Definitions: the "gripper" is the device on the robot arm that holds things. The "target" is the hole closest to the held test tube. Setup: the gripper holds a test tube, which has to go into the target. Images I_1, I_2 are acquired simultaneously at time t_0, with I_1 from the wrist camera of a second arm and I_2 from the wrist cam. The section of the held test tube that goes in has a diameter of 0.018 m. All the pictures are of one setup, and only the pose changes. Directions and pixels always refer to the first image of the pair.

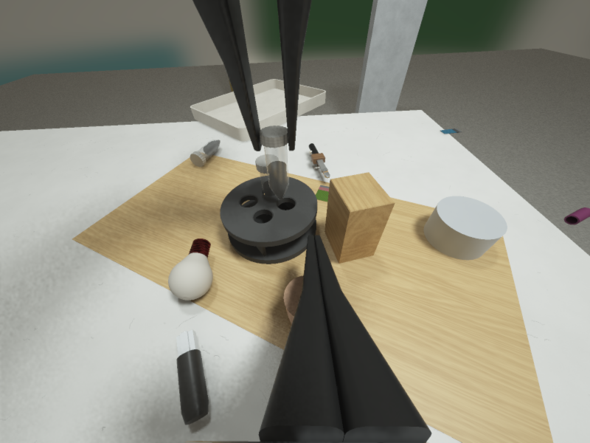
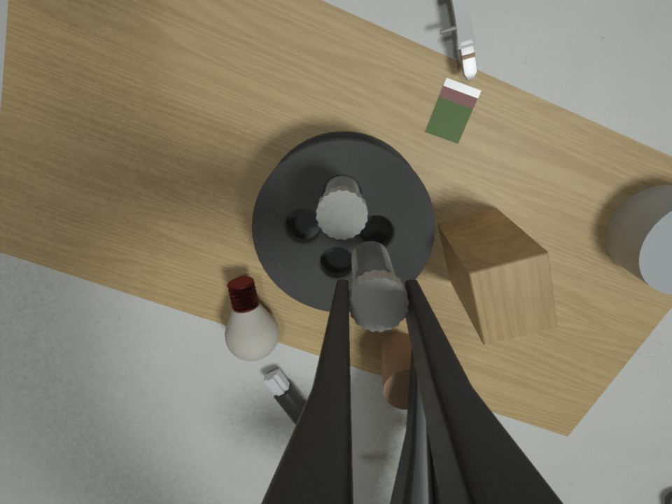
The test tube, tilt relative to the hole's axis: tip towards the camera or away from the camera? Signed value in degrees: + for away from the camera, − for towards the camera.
-2.4

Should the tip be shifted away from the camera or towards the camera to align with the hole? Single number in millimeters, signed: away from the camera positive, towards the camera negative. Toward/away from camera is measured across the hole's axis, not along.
3.7

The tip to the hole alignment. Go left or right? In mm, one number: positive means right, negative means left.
5.2
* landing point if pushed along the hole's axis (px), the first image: (281, 206)
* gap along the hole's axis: 9.7 mm

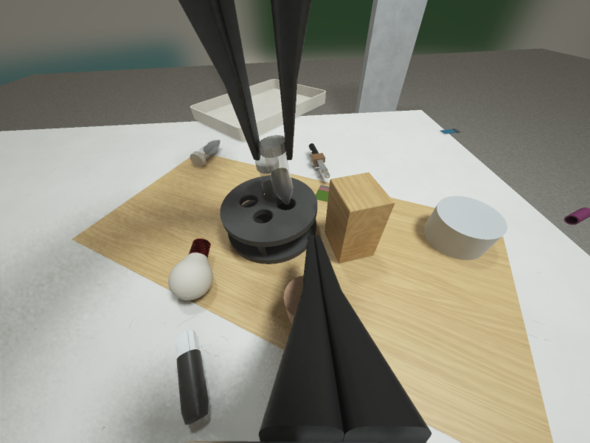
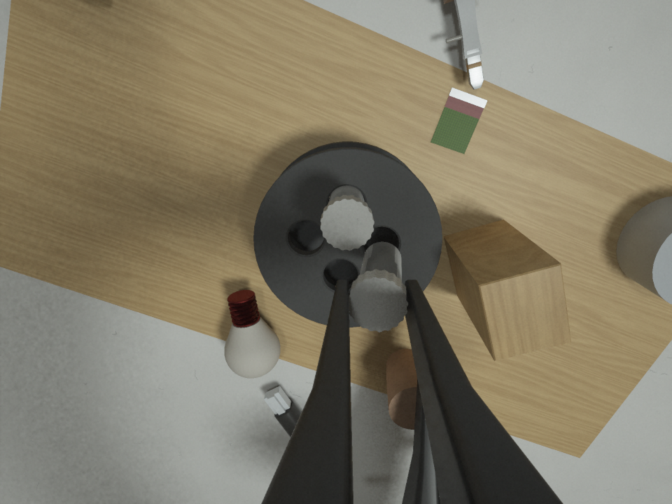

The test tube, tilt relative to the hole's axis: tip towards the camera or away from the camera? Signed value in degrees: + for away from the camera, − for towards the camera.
-1.7

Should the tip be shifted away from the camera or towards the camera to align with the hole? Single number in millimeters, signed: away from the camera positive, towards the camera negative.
1.9

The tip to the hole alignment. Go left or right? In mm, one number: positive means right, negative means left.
-0.9
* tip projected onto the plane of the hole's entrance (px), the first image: (287, 204)
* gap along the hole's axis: 1.7 mm
